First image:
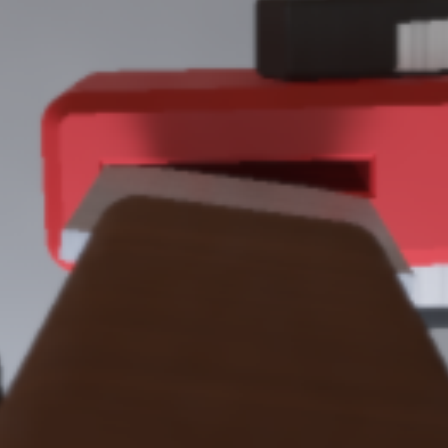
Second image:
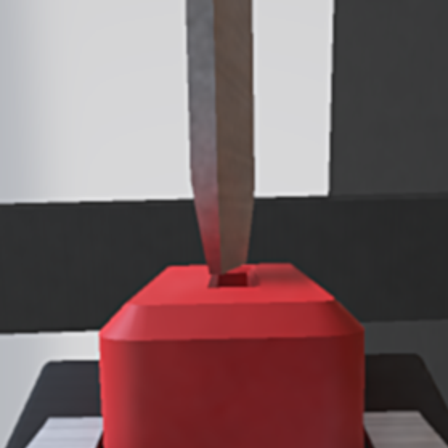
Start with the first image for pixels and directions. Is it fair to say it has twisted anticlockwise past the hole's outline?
No

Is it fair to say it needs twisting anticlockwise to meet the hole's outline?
Yes
